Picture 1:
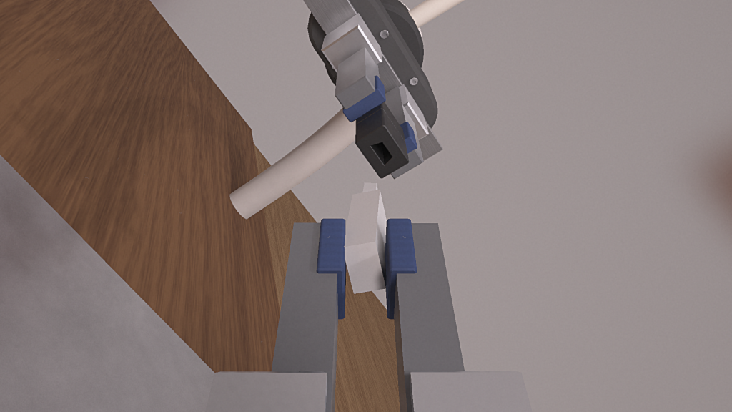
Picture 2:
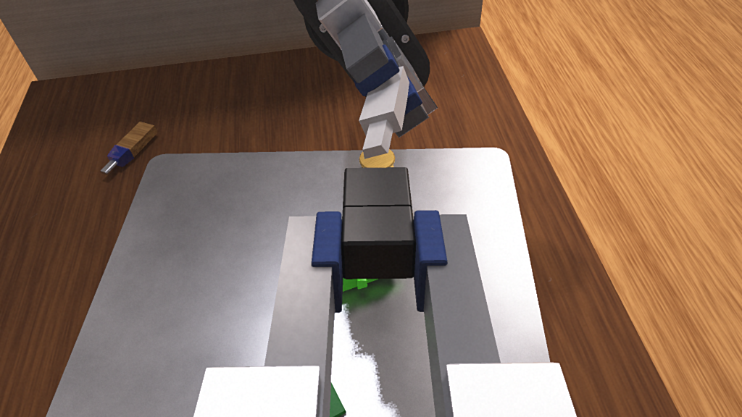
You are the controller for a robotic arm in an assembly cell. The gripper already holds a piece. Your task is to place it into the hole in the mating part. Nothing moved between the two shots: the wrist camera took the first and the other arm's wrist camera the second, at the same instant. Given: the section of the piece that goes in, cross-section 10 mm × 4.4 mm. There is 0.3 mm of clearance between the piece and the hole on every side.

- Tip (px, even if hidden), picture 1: (372, 193)
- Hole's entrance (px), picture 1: (382, 152)
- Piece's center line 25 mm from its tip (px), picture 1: (370, 218)
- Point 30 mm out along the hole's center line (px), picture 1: (385, 185)
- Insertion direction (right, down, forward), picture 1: [-0.01, -0.49, 0.87]
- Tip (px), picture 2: (373, 151)
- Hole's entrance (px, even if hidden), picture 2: (376, 185)
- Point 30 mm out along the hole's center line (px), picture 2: (374, 138)
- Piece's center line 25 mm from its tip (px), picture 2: (382, 118)
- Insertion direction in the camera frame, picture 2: [0.01, 0.62, -0.78]
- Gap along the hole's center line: 29.8 mm
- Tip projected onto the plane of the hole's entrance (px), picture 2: (375, 199)
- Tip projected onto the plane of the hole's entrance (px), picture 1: (371, 160)
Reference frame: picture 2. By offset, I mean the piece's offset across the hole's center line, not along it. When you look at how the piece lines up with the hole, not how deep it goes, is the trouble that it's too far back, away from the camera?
Yes
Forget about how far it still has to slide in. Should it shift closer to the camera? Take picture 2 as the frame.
Yes
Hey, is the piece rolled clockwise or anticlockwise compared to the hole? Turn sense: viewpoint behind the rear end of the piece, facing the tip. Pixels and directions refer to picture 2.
Clockwise
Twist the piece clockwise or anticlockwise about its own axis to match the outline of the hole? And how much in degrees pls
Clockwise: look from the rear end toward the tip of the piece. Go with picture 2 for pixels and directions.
21° anticlockwise
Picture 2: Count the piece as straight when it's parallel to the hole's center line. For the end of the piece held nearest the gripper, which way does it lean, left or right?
right
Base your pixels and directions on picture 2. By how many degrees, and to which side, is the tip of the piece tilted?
9° to the left
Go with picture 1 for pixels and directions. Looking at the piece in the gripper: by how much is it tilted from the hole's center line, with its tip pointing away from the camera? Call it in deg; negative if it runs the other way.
+8
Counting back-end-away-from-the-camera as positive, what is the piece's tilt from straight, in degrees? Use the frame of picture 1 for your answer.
-8 degrees
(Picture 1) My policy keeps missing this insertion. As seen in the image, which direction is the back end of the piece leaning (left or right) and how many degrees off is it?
Left, 3 degrees
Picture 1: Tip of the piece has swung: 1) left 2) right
2
